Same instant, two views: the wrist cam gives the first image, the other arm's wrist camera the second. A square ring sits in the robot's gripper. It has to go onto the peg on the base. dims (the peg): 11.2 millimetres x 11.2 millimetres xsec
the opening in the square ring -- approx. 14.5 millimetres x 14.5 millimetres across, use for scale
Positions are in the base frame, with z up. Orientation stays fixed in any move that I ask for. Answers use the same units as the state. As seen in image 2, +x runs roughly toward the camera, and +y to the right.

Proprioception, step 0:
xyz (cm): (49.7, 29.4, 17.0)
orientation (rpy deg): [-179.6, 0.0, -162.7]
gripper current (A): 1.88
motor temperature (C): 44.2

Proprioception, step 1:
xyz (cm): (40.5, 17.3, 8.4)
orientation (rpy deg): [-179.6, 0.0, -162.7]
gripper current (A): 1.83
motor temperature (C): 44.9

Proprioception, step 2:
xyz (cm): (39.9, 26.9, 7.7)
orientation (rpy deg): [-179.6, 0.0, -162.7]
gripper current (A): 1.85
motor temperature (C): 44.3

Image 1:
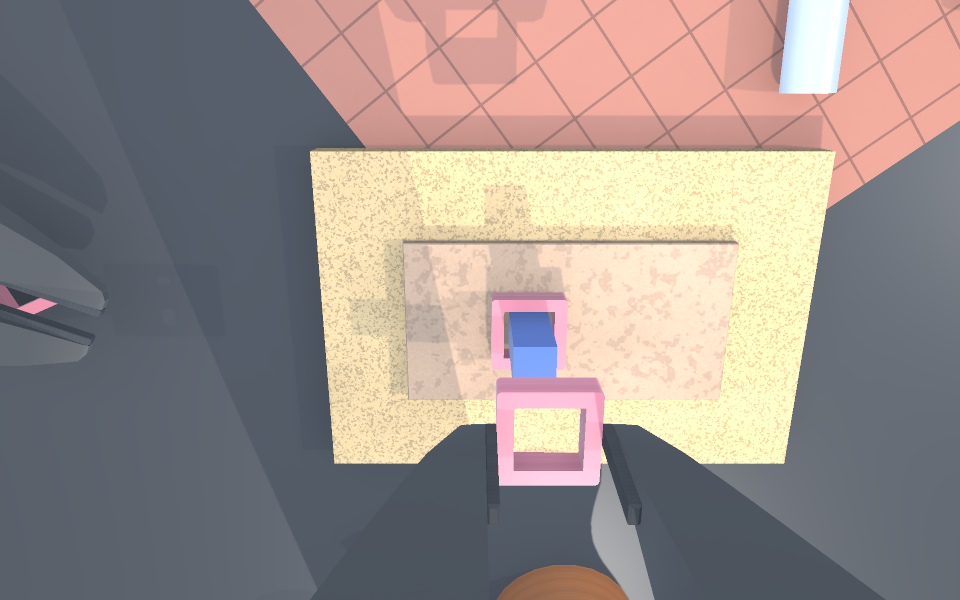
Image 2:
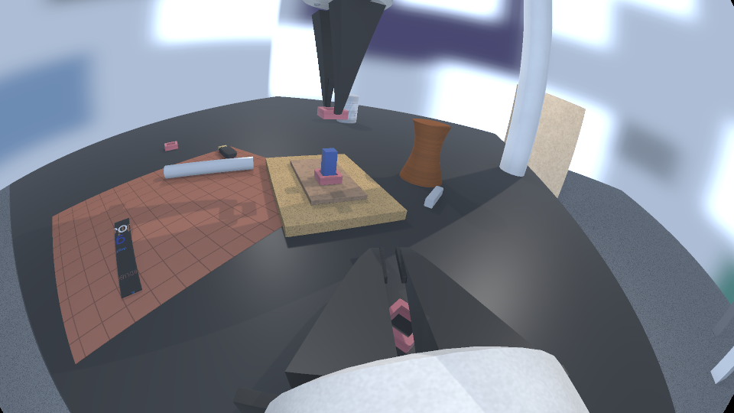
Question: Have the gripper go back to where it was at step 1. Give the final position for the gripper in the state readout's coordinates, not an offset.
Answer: (40.5, 17.3, 8.4)
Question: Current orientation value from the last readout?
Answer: [-179.6, 0.0, -162.7]
